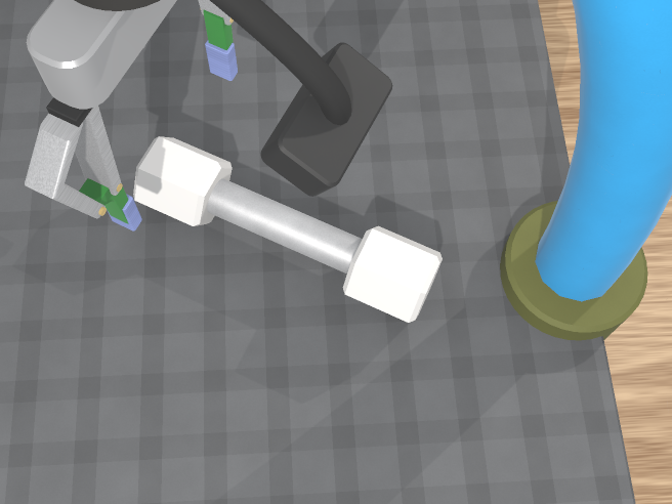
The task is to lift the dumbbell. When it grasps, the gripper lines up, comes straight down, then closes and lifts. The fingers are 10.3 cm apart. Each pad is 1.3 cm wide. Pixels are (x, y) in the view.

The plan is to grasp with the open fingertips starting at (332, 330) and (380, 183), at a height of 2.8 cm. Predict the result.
It slips out of the fingers as they lift.
